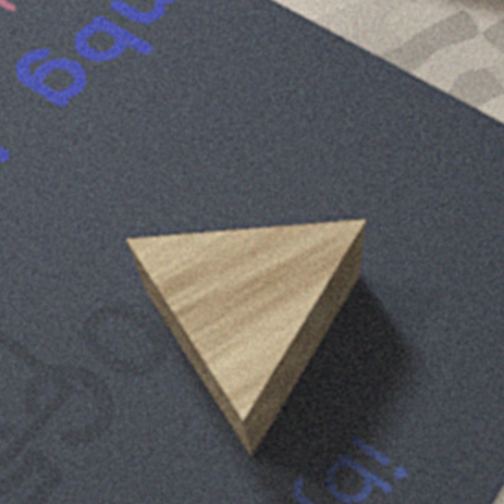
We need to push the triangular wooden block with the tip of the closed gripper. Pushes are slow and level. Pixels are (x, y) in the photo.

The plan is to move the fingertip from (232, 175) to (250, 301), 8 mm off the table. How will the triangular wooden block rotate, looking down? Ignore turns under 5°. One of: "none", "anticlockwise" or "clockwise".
none

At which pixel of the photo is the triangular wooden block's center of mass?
(249, 314)

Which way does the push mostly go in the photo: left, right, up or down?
down
